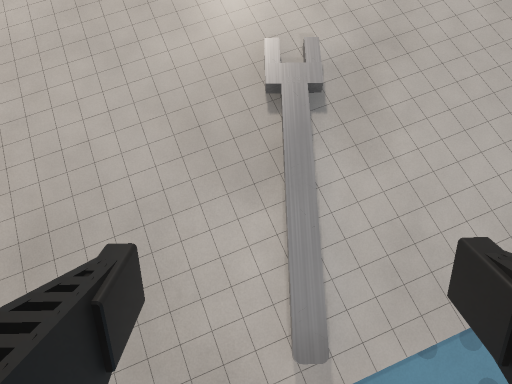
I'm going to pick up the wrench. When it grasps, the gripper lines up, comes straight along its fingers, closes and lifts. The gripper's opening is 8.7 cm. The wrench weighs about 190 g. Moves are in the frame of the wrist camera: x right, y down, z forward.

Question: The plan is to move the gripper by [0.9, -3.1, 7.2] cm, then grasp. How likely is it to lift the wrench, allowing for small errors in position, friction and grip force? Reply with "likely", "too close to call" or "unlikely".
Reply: too close to call
